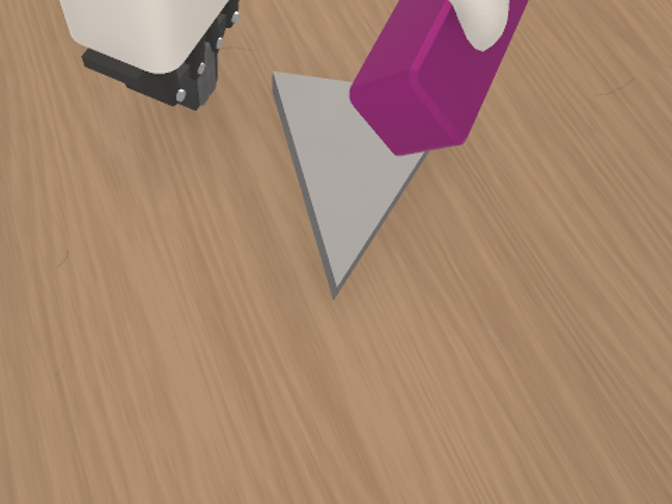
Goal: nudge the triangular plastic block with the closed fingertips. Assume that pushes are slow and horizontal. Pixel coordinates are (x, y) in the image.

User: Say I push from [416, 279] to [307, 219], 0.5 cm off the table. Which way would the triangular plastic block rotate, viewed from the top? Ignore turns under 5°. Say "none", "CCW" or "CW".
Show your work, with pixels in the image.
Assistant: In the image, it goes mostly left.
The center of mass is at [354, 153].
The push's line passes below the center of mass.
Pushing left, below the center of mass, turns it clockwise.
Answer: CW
